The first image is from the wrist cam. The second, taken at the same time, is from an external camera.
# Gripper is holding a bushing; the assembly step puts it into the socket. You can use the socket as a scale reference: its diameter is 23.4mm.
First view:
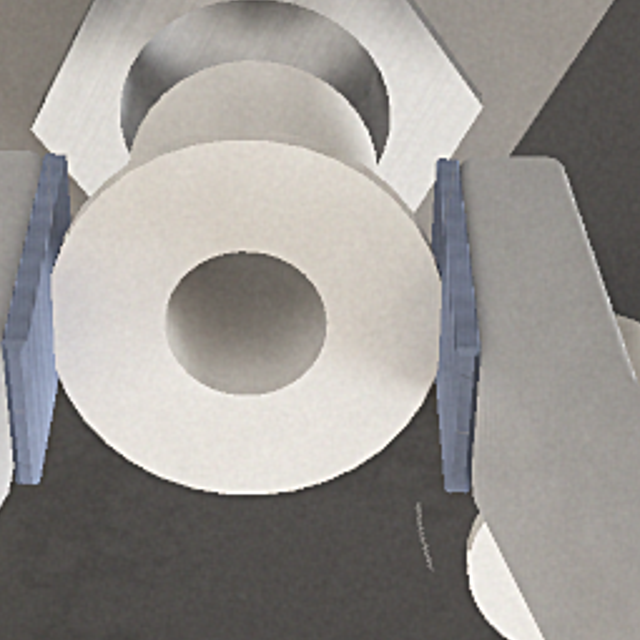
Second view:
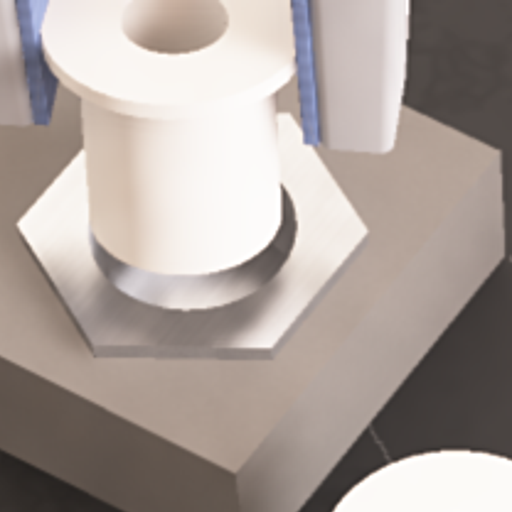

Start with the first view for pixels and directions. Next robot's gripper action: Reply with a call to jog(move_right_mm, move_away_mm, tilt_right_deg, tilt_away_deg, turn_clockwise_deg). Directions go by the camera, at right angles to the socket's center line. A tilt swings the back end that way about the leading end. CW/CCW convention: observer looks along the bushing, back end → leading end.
jog(-0.1, -2.5, 0, 11, 0)
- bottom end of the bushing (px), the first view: [252, 178]
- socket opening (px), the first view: [254, 118]
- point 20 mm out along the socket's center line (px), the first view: [247, 255]
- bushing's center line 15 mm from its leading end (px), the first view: [249, 254]
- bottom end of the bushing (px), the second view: [185, 212]
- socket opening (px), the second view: [192, 227]
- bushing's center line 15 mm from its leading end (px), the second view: [179, 106]
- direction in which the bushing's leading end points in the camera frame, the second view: [-0.04, 0.68, 0.73]
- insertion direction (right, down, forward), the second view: [-0.02, 0.54, 0.84]
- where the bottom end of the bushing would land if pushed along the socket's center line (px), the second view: [189, 245]
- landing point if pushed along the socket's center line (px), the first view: [254, 142]
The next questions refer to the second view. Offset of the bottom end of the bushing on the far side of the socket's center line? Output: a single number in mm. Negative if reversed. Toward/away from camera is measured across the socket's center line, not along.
-2.4
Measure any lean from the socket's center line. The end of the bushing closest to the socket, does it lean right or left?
It leans left.
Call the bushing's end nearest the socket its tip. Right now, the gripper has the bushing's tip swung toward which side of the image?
Left
